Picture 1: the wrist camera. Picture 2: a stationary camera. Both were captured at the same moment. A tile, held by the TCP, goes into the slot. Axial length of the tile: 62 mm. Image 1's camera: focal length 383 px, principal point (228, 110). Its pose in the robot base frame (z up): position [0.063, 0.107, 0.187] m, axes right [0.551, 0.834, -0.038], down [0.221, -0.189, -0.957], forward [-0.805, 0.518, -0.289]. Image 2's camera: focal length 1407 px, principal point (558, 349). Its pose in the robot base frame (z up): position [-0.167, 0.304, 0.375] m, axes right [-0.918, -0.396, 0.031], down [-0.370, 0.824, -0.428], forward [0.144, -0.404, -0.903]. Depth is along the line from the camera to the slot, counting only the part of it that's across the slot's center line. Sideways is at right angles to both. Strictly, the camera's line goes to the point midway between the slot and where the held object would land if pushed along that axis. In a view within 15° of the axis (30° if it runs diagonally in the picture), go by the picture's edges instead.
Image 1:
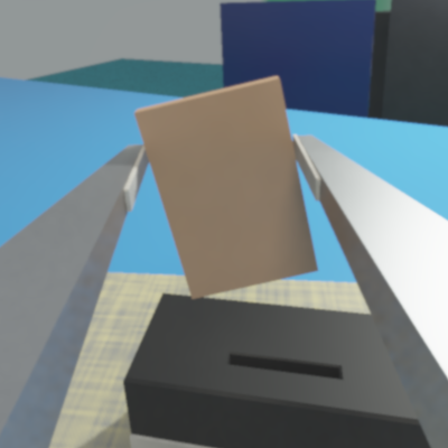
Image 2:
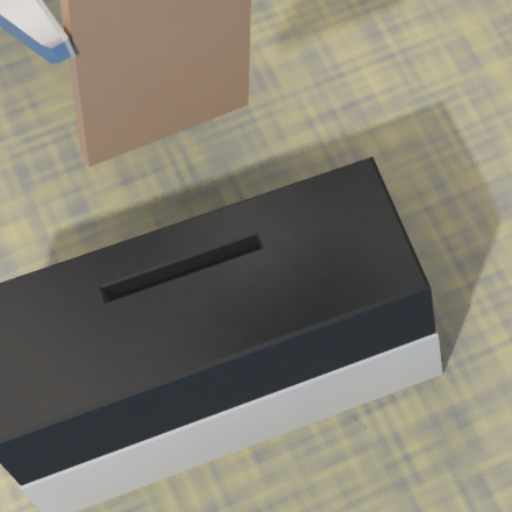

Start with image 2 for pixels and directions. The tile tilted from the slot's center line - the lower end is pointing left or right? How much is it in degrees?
left, 11°
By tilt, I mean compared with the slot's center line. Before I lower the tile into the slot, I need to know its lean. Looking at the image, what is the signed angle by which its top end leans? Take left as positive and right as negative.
-11°
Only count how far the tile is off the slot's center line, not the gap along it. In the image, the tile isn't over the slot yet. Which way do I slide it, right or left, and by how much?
Left, 9 mm
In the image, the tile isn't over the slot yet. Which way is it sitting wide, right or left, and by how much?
Right, 9 mm
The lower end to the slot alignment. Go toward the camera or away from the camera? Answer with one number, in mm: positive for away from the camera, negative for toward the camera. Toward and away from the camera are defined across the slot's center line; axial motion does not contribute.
-9
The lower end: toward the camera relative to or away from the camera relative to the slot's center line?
away
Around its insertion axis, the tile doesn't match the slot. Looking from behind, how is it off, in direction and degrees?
Counter-clockwise by 12°
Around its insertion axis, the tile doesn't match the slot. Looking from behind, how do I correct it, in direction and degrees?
Clockwise by 12°
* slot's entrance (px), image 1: (283, 365)
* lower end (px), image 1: (254, 281)
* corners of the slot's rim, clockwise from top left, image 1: (229, 352), (340, 366), (341, 378), (227, 363)
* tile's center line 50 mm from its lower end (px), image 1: (217, 135)
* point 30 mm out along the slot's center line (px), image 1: (283, 298)
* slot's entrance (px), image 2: (181, 267)
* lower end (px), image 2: (166, 129)
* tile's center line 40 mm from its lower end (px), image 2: (160, 9)
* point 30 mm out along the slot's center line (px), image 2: (155, 206)
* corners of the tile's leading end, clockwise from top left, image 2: (81, 155), (240, 93), (248, 105), (89, 167)
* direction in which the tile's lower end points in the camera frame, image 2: [-0.20, 0.50, 0.84]
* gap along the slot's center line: 44 mm
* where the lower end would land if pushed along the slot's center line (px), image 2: (204, 226)
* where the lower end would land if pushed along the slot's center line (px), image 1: (256, 386)
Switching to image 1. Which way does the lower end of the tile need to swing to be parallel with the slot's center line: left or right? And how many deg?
left, 11°
